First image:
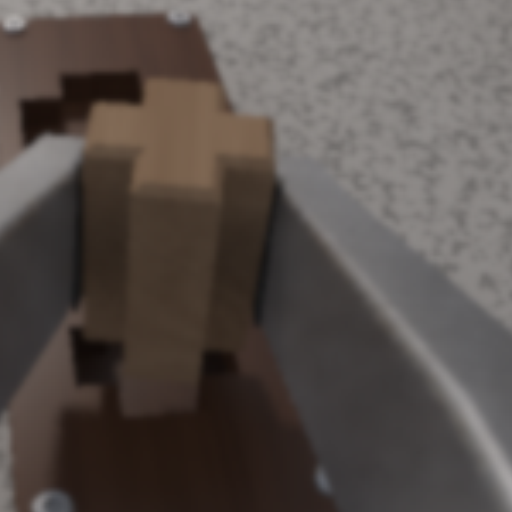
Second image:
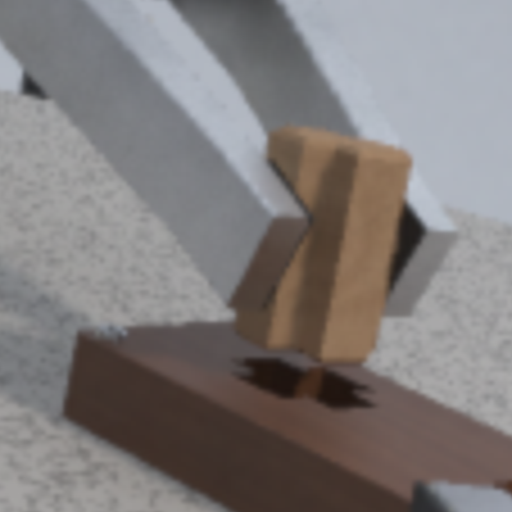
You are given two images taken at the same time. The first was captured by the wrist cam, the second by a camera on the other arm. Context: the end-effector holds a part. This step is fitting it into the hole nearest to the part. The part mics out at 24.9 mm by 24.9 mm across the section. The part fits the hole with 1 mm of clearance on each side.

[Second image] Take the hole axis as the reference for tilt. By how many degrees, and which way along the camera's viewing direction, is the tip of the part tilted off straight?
2° toward the camera
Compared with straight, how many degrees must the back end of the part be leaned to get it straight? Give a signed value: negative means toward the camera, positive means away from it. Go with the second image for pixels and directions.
-2°
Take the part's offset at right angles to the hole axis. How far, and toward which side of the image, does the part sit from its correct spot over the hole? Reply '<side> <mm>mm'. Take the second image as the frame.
left 1.6mm
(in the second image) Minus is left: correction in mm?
1.6 mm
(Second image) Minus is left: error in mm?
-1.6 mm
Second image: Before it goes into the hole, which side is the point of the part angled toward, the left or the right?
It's angled toward the right.
